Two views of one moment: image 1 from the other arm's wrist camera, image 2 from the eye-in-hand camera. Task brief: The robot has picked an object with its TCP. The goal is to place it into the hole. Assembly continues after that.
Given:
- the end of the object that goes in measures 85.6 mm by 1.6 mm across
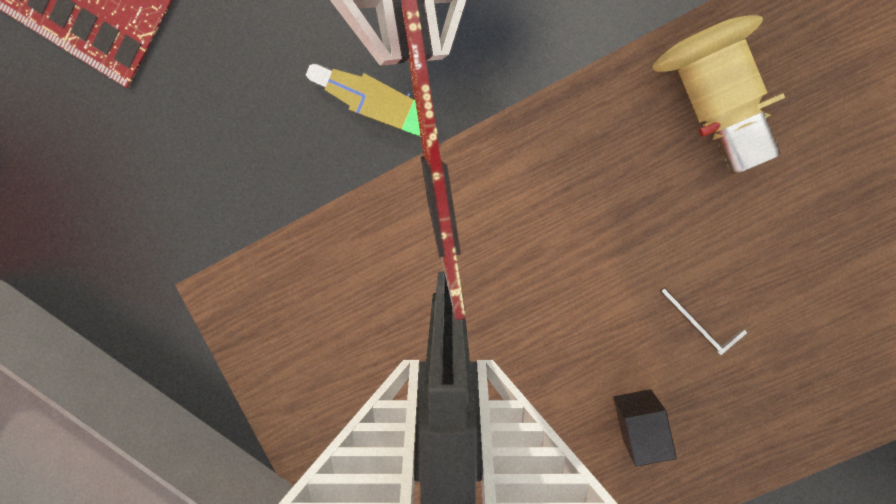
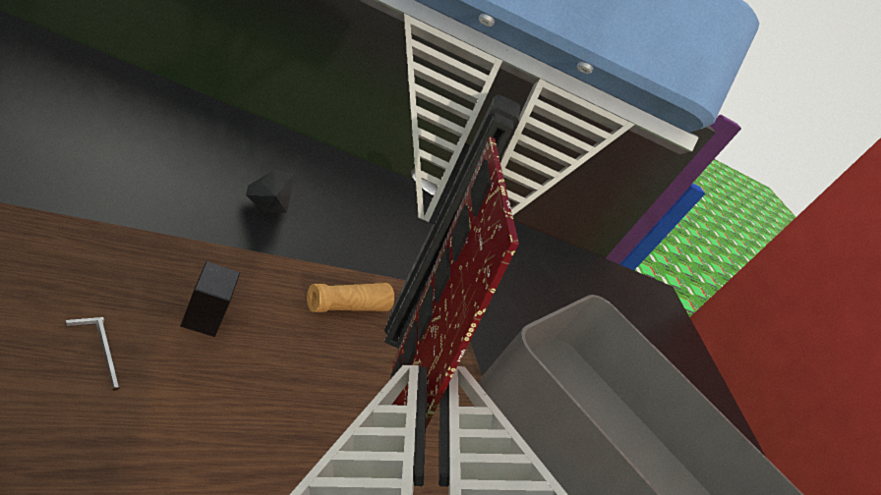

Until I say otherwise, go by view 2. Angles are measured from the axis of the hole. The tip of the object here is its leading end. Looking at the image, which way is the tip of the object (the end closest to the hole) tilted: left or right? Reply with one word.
left

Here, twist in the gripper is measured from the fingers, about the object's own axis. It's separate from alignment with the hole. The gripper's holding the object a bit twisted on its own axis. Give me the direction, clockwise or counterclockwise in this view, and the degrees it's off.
Clockwise, 18.9°

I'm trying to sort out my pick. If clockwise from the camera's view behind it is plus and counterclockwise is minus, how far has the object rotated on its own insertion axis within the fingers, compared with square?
18.9°

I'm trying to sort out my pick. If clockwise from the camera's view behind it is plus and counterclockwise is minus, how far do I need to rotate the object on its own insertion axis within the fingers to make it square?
-18.9°

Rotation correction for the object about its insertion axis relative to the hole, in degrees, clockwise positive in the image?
+3.1

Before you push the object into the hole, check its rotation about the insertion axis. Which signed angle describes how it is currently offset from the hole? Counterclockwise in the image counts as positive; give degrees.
+3.1°

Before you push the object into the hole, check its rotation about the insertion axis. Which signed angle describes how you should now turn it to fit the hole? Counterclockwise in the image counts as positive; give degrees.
-3.1°
